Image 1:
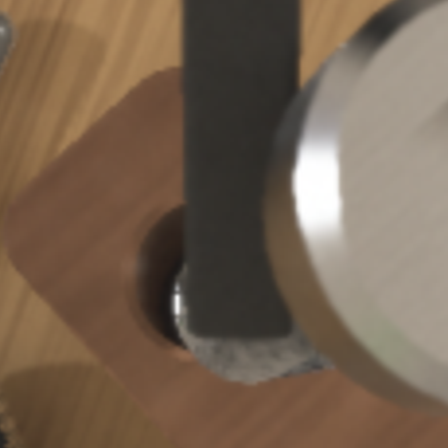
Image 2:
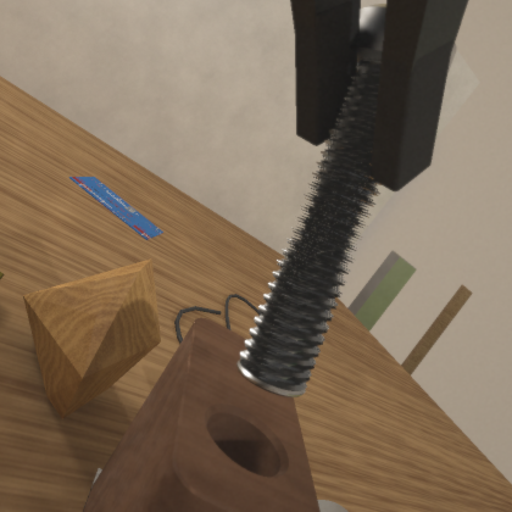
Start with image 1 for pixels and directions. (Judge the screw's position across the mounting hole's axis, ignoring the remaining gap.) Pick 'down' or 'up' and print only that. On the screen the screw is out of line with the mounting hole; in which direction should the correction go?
up
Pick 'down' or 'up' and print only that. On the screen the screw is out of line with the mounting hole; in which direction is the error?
down
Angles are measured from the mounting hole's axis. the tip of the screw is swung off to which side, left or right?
left
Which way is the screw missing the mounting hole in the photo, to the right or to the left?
It's missing it to the right.
